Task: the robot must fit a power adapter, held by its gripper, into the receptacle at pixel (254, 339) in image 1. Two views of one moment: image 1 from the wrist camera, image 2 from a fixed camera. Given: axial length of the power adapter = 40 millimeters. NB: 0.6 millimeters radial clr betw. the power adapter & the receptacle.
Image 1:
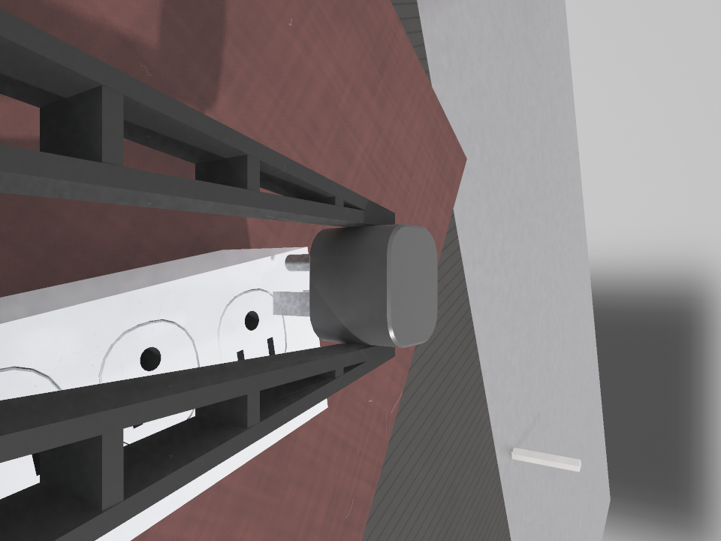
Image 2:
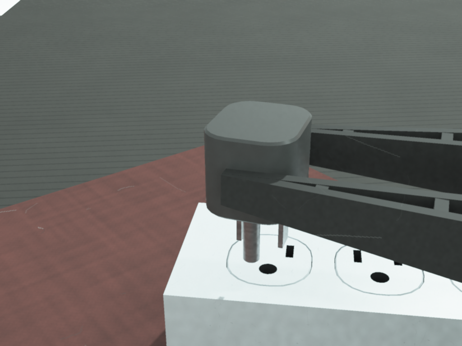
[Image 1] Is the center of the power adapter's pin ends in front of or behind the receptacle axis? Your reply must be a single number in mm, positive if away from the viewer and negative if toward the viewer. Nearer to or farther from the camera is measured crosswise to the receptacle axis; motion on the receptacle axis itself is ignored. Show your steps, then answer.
Image 1: tip at (289, 283), receptacle at (254, 339)
Image 2: tip at (257, 248), receptacle at (269, 258)
Let g be the gap along the axis, d the offset away from image 1's camera, and s the offset downward in image 1
s ≈ -16.7 mm
In image 1 it looks 7.7 mm out along the axis: 0.71 g + 0.7 d + 0.05 s = 7.7
In image 2 it looks -3.6 mm across the axis (right is positive): -0.93 d + 0.36 s = -3.6
Solving: g = 14.6 mm, d = -2.6 mm
Answer: -2.6

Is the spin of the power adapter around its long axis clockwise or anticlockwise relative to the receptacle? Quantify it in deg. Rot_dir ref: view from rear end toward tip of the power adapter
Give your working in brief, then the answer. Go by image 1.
Across its tip, its midline runs from (289, 254) to (289, 312)
Matched to the receptacle, that would run from (285, 255) to (293, 311)
So it's rolled about 11° clockwise
Answer: Clockwise, 11°

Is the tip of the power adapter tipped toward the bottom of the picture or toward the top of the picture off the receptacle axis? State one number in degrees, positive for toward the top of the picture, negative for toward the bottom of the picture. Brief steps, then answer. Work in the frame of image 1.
Tip at (289, 283)
30 mm back along its center line: (379, 284)
If it were straight, that would be at (379, 284)
The difference has a component of 0.0 px toward the top of the picture
At about 3.96 px/mm, that's 0.0 / 3.96 = 0.0 mm
Its rear end leans asin(0.0 / 30) = 0° that way
Answer: 0
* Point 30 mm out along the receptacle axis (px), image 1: (335, 347)
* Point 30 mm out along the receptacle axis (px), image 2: (271, 176)
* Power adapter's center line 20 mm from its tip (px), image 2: (258, 188)
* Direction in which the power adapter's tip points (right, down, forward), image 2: [0.01, 0.90, 0.44]
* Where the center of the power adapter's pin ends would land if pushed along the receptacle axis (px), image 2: (256, 288)
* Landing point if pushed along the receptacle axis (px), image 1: (252, 283)
